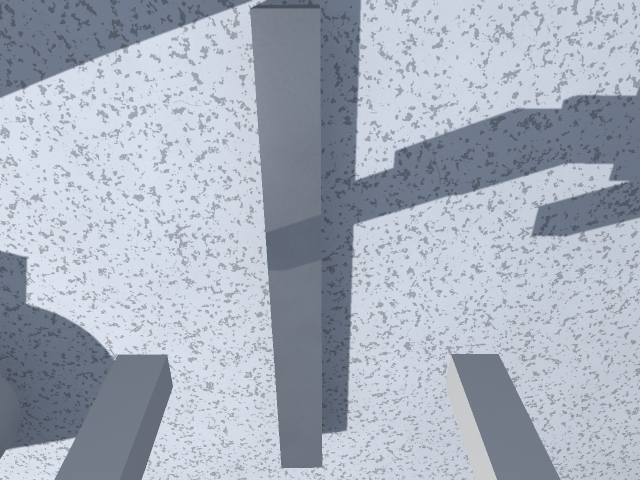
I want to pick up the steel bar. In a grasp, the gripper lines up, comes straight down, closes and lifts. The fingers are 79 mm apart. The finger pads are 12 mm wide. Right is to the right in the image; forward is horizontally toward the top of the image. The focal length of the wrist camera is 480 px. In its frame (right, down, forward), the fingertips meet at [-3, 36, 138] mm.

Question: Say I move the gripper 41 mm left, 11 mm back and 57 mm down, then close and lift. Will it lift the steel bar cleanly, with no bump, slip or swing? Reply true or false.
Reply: false

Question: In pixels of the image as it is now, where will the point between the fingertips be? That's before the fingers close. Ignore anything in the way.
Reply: [208, 286]

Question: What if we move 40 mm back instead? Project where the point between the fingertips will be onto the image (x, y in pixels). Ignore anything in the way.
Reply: [311, 457]

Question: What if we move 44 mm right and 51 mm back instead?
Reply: [439, 476]
